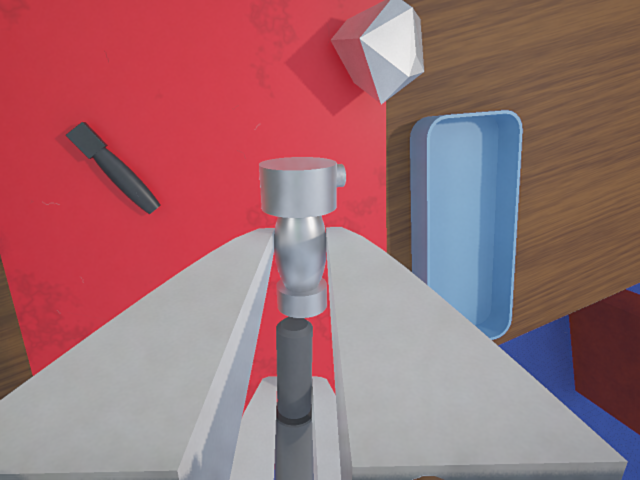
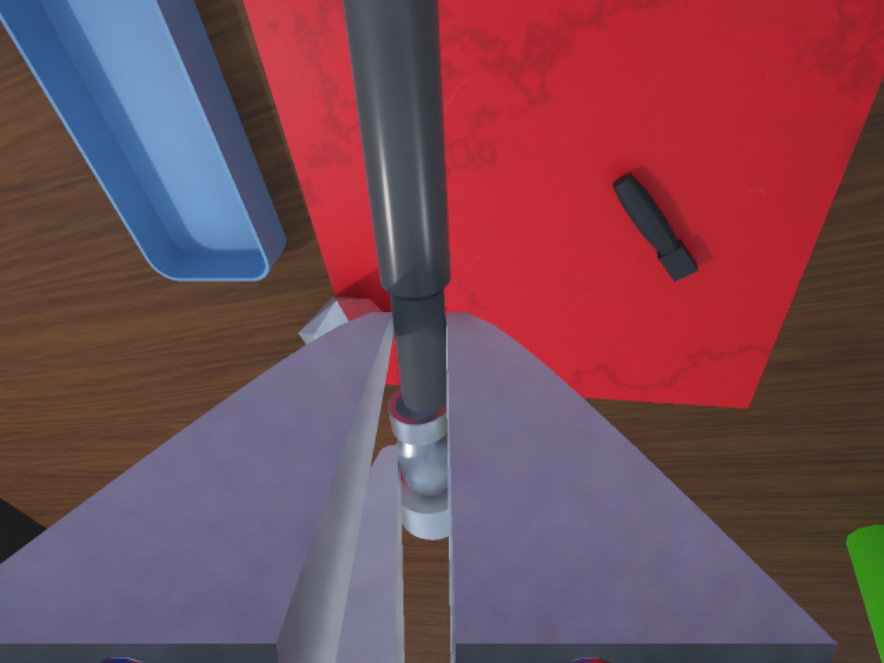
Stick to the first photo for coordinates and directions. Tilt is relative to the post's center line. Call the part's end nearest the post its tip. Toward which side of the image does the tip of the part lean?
Right
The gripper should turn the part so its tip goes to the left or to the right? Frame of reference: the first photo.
So the tip goes to the left.
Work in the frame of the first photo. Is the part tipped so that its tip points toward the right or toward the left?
Its tip points toward the right.
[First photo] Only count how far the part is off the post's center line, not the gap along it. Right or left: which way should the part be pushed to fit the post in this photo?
It should be pushed to the left.
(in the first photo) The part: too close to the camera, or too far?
Too far
